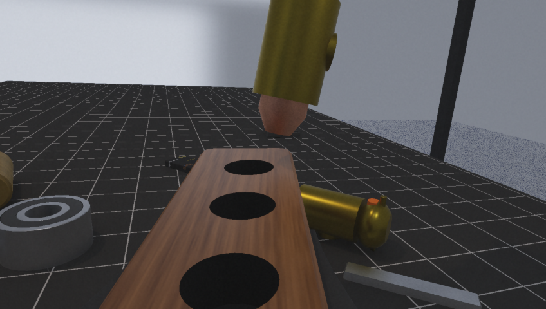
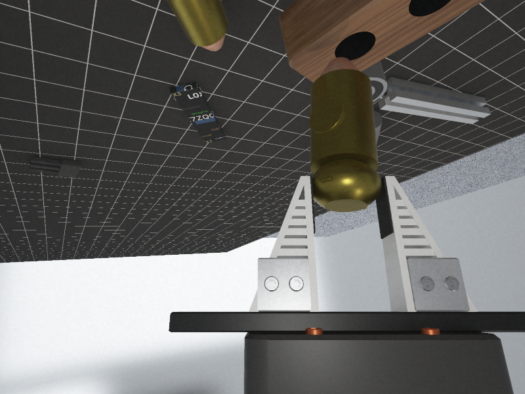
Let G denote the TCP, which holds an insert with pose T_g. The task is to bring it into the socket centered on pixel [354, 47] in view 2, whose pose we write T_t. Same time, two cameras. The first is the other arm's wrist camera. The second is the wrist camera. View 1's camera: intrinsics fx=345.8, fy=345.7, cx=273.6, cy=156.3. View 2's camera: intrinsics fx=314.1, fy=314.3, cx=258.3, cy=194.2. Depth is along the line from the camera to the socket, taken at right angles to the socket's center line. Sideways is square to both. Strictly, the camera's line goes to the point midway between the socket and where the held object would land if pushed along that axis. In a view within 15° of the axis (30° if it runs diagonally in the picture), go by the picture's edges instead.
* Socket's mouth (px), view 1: x=249, y=166
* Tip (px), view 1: x=277, y=132
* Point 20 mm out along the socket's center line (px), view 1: x=247, y=115
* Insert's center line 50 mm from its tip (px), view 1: x=305, y=1
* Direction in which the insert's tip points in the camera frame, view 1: [-0.20, 0.96, 0.17]
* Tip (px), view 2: x=339, y=65
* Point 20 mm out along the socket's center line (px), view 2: x=365, y=82
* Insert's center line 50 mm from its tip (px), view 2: x=343, y=165
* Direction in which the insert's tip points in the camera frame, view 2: [0.05, -0.94, 0.34]
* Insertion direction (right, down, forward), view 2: [-0.17, -0.95, 0.26]
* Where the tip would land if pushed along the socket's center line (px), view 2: x=332, y=43
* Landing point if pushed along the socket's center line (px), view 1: x=277, y=162
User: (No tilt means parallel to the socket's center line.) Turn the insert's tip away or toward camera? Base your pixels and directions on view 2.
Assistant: toward
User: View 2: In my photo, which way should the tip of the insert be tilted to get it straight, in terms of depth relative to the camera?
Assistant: Toward the camera
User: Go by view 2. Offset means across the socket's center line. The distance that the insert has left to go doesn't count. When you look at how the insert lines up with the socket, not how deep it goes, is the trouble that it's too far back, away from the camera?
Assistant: No
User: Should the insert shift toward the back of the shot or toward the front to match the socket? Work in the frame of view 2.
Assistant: Toward the back
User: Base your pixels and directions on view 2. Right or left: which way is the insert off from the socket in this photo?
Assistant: It's off to the left.
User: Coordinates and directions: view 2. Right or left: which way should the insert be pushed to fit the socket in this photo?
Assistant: It should be pushed to the right.
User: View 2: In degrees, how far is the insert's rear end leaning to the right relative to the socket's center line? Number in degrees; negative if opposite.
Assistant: -9.5
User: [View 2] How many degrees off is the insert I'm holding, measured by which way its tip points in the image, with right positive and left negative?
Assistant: 9.5°
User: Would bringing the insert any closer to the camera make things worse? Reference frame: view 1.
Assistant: No
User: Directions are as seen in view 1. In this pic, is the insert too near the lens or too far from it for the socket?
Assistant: Too far
